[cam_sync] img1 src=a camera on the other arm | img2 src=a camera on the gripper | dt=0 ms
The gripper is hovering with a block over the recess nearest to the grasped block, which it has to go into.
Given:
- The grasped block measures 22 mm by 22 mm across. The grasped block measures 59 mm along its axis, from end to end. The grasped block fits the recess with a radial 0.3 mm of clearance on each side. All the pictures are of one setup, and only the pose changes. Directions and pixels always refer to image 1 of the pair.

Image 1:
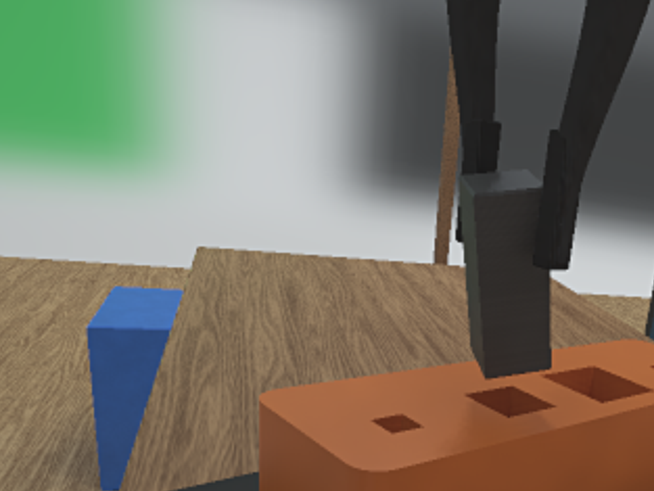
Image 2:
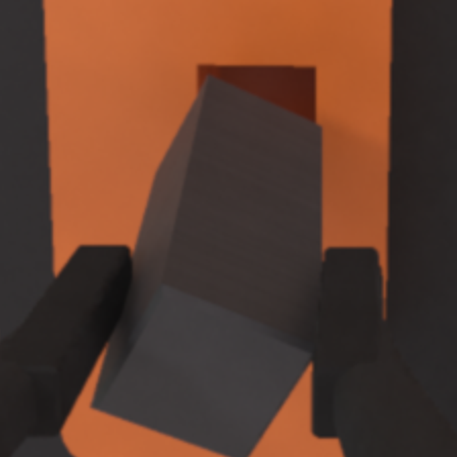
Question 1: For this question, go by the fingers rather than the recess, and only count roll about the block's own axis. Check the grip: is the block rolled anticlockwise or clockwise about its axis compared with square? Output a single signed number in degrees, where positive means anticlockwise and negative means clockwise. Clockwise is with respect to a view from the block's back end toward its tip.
-28
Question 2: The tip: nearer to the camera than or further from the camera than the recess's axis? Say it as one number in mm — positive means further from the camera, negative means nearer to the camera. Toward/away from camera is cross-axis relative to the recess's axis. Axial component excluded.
0.7
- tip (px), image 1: (510, 360)
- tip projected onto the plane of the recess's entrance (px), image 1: (505, 399)
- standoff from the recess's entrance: 13.9 mm

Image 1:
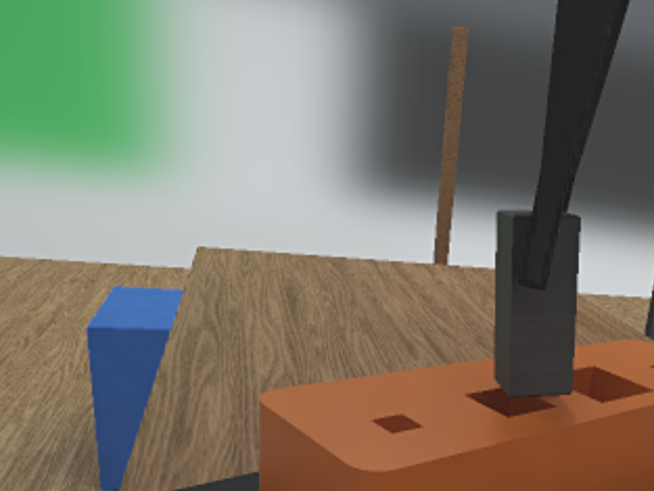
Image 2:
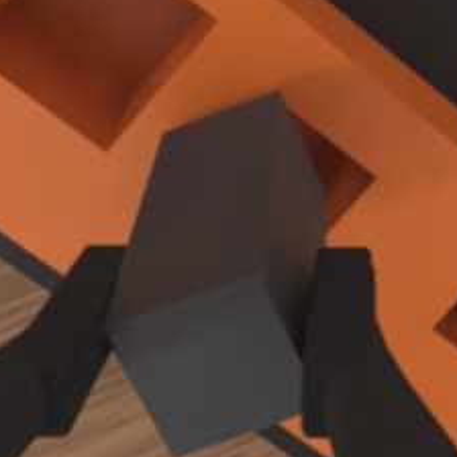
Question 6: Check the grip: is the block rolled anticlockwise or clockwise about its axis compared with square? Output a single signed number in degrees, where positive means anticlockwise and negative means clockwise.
21
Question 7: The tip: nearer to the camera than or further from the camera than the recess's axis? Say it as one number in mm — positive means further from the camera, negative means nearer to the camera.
7.6
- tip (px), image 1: (532, 388)
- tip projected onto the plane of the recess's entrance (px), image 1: (530, 396)
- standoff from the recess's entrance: 3.0 mm
